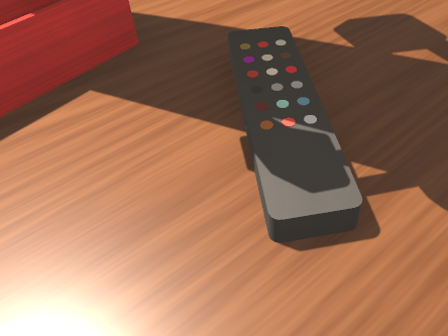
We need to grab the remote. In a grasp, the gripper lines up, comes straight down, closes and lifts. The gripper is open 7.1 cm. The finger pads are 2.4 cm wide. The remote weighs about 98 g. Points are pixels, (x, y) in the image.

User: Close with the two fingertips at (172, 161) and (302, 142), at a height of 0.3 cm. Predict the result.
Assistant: A finger hits the remote on the way in.
